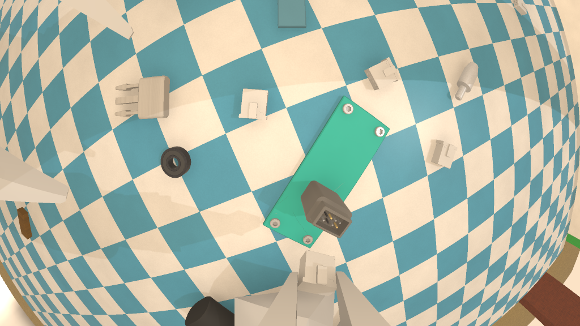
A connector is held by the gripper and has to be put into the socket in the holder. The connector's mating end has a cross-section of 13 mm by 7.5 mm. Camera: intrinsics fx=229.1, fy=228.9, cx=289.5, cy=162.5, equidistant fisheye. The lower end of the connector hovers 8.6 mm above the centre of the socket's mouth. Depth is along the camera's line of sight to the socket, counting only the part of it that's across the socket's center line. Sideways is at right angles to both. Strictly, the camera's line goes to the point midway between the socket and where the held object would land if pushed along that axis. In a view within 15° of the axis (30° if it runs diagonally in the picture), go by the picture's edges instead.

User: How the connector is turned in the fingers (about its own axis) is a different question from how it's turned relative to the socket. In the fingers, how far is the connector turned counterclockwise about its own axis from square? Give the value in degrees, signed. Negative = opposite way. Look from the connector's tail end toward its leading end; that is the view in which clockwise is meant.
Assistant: -20
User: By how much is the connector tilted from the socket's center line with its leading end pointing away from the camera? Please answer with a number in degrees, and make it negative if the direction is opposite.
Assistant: -16
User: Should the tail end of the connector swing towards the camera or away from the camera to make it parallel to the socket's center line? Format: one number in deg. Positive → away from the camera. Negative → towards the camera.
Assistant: -16
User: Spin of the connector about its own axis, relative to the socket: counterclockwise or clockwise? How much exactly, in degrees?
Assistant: Counterclockwise, 12 degrees
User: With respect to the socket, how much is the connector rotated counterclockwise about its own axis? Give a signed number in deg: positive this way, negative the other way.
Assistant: 12
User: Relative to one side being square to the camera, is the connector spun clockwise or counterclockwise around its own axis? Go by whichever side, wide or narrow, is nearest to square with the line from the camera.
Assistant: Clockwise
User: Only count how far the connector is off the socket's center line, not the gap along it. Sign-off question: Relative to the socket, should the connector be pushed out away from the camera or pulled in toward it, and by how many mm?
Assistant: In toward the camera, 8.5 mm
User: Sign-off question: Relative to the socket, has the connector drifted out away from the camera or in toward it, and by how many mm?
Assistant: Out away from the camera, 8.5 mm
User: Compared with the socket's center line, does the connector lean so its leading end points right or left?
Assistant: Right
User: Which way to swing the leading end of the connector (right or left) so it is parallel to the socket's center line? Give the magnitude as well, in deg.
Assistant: Left, 15 degrees
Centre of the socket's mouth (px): (332, 223)
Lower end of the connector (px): (317, 257)
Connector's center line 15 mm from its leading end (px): (316, 288)
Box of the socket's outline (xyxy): [315, 209, 349, 236]
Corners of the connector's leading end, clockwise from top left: (306, 249), (335, 256), (327, 265), (300, 258)
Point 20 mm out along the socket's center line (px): (344, 247)
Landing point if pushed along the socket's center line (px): (314, 247)
